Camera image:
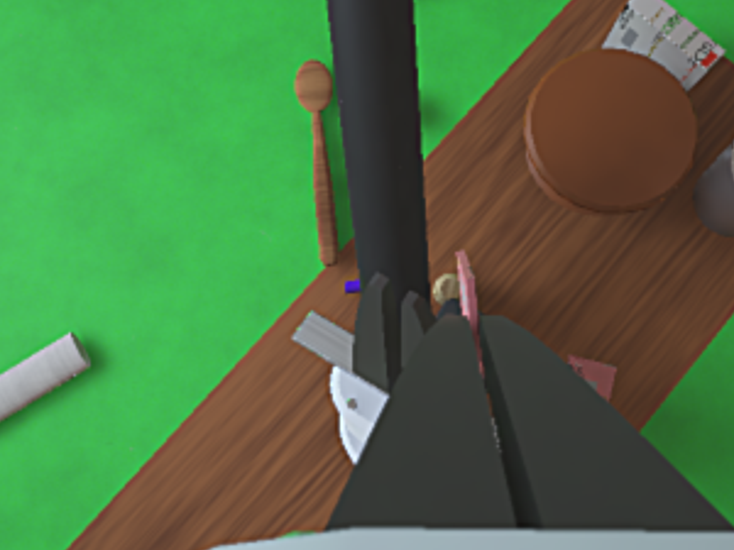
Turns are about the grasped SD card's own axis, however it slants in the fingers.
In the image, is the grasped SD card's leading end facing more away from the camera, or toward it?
Away
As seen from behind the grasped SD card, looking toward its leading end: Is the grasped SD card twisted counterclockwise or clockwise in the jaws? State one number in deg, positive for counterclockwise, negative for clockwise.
6
